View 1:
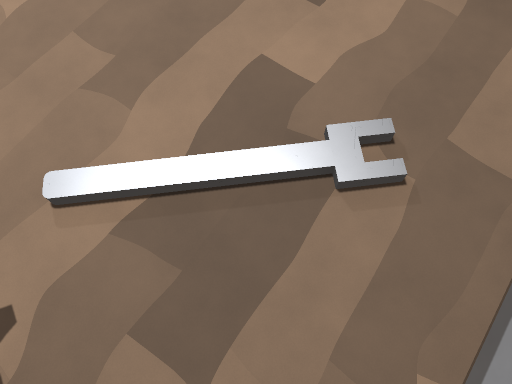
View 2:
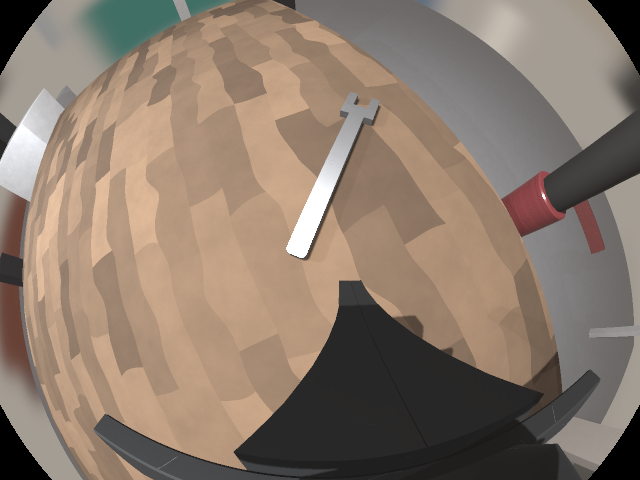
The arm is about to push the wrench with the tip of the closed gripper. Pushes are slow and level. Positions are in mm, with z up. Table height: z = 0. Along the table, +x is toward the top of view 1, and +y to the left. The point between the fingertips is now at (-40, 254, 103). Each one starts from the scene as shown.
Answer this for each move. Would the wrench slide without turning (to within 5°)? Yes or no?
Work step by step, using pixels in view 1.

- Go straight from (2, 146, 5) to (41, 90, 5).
Center of mass: (240, 167)
Path: (184, 201) to (269, 149)
The line of the push goes through the center of mass.
That leaves almost no lever to turn it.
Answer: Yes

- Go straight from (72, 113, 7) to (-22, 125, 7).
Center of mass: (240, 167)
Path: (237, 110) to (214, 234)
Looking along the push, its line passes 9 mm right of the center of mass.
Pushing on the right turns it counterclockwise.
Answer: No

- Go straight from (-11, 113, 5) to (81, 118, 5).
Center of mass: (240, 167)
Path: (234, 220) to (230, 102)
Looking along the push, its line passes 5 mm left of the center of mass.
Pushing on the left turns it clockwise.
Answer: No

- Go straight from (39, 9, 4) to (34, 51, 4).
Center of mass: (240, 167)
Path: (385, 151) to (325, 158)
The line of the push goes through the center of mass.
That leaves almost no lever to turn it.
Answer: Yes

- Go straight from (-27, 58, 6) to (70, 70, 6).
Center of mass: (240, 167)
Path: (320, 243) to (296, 114)
Looking along the push, its line passes 45 mm right of the center of mass.
Pushing on the right turns it counterclockwise.
Answer: No

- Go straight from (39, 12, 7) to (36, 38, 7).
Center of mass: (240, 167)
Path: (382, 149) to (344, 154)
The line of the push goes through the center of mass.
That leaves almost no lever to turn it.
Answer: Yes
